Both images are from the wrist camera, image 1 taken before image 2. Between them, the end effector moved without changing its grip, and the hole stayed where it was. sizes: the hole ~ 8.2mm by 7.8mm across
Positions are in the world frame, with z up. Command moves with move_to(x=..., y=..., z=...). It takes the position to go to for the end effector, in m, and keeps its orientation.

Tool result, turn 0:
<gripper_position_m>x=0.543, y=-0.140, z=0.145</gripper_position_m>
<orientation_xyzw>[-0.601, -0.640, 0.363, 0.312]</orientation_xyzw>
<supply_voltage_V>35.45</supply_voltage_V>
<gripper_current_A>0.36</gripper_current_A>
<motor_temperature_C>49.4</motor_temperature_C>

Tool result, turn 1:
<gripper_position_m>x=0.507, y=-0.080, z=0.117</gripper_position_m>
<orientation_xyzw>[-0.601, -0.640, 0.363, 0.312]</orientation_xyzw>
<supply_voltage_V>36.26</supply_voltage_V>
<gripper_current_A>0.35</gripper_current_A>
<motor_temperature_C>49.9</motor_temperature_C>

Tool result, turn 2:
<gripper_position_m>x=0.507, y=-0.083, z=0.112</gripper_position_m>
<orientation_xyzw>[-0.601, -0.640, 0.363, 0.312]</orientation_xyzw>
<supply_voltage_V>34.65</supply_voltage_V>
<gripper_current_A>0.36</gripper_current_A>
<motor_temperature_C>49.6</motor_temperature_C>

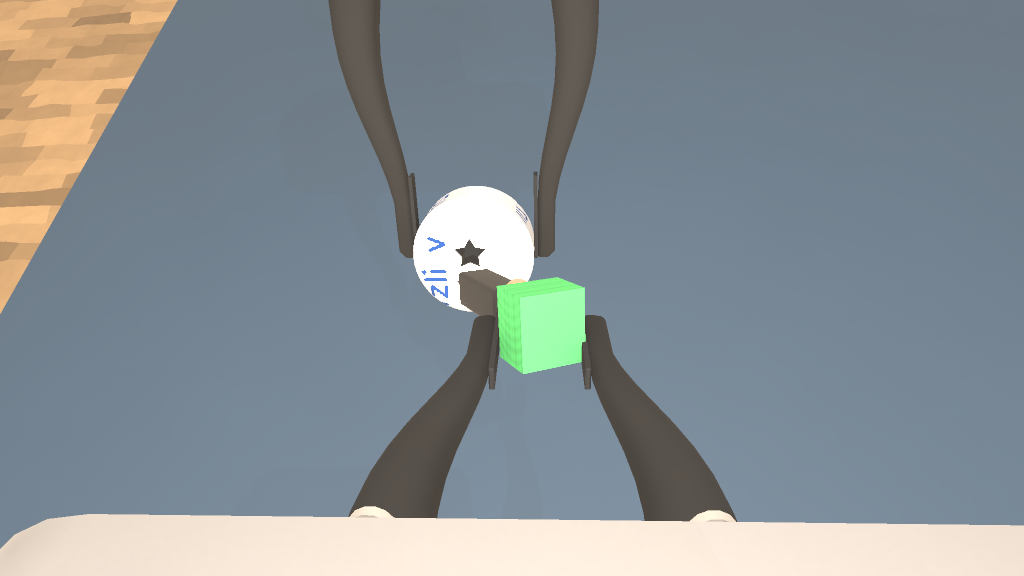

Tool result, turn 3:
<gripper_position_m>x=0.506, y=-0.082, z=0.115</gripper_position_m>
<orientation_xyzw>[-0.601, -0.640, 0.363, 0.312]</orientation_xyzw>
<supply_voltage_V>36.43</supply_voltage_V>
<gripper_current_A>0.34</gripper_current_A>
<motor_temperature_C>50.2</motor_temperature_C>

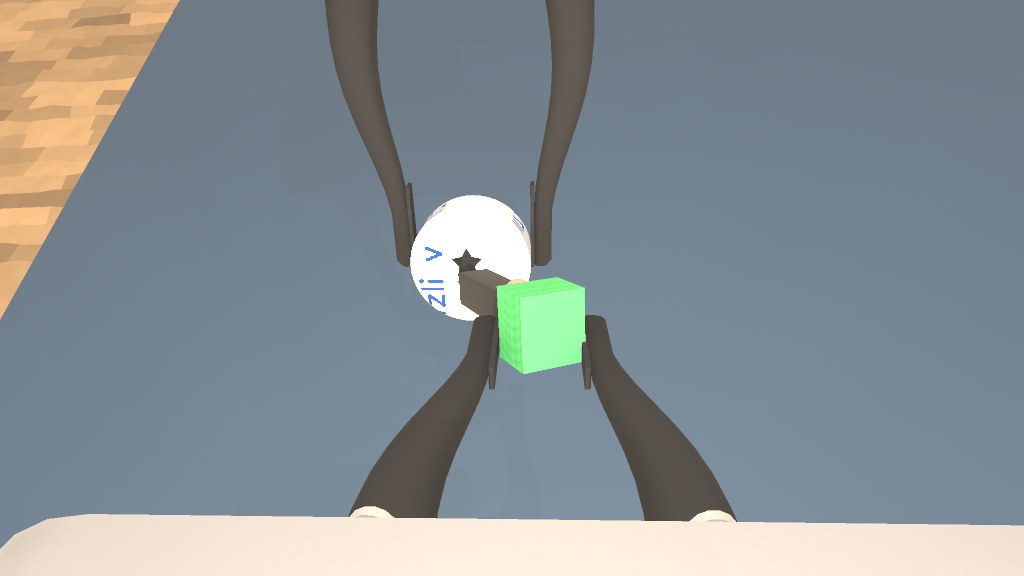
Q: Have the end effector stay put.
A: move_to(x=0.506, y=-0.082, z=0.115)
